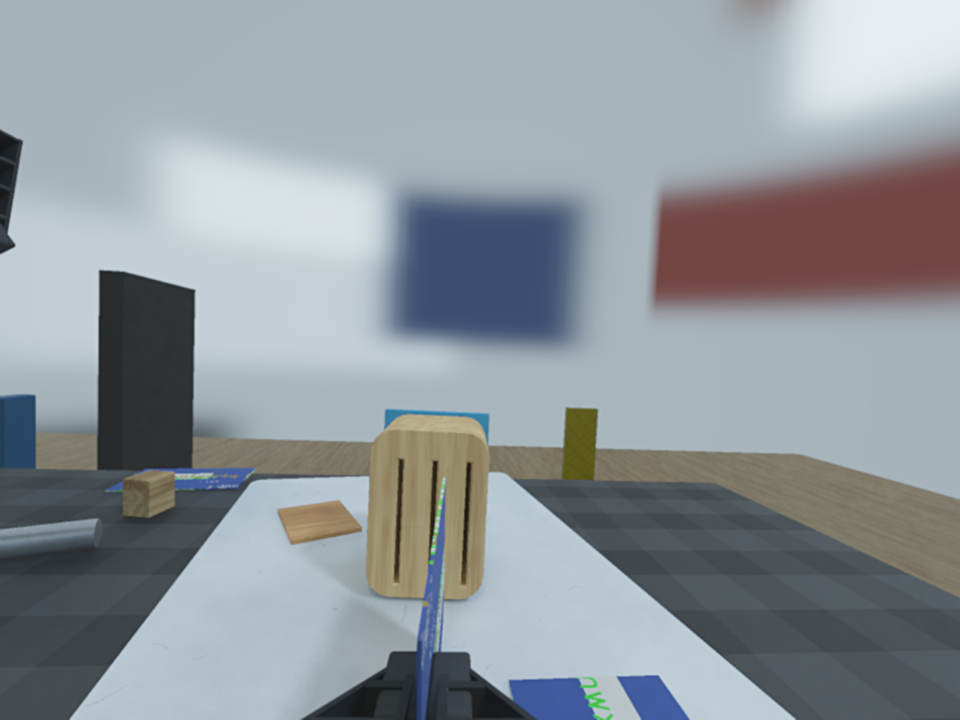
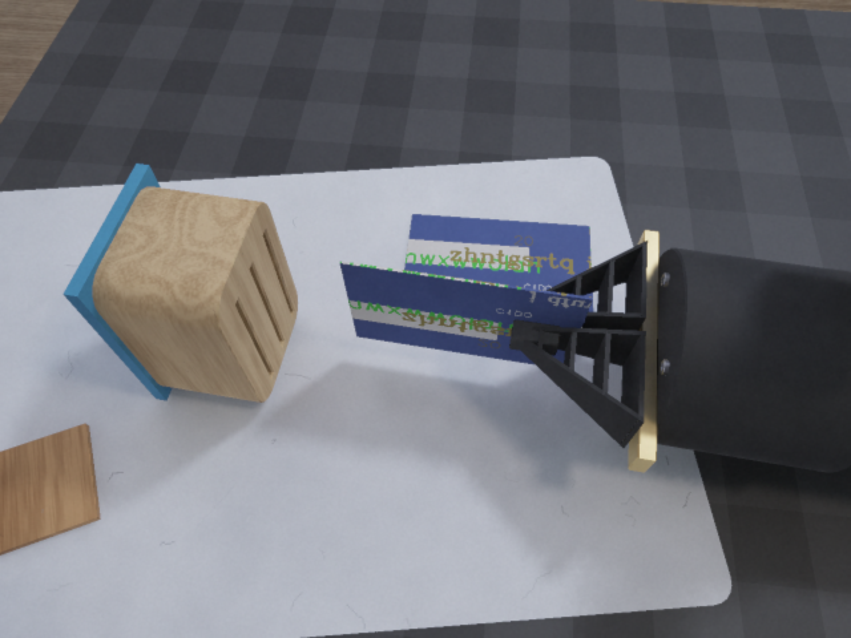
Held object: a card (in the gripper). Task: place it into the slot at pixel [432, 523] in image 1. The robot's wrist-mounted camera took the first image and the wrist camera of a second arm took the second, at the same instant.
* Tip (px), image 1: (443, 550)
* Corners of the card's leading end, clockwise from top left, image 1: (443, 481), (445, 481), (443, 618), (441, 617)
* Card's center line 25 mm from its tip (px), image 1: (439, 588)
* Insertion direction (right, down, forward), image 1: [-0.01, -0.04, 1.00]
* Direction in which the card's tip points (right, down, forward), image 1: [-0.01, -0.04, 1.00]
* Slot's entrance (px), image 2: (268, 308)
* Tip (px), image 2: (348, 302)
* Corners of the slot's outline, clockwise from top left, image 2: (252, 263), (284, 341), (282, 345), (250, 269)
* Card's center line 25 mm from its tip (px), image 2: (413, 312)
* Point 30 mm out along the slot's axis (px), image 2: (345, 320)
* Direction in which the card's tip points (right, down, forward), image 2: [-0.98, -0.15, 0.10]
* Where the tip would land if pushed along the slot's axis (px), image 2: (272, 290)
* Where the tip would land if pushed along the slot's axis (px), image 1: (446, 517)
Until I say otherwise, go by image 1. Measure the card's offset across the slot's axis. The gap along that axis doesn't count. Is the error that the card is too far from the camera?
No
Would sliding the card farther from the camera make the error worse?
No
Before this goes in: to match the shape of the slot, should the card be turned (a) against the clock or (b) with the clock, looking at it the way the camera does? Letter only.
b
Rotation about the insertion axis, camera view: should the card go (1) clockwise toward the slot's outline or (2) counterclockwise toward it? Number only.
1
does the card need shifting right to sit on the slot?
no
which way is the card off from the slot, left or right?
right
